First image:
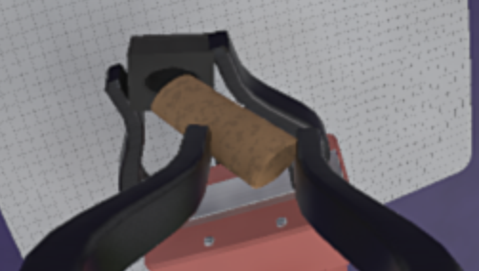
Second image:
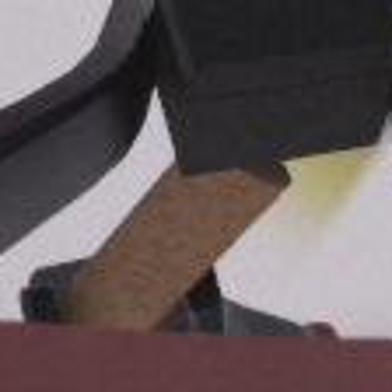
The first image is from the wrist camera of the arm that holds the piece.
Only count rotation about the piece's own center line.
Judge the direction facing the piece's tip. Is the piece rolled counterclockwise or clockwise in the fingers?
clockwise
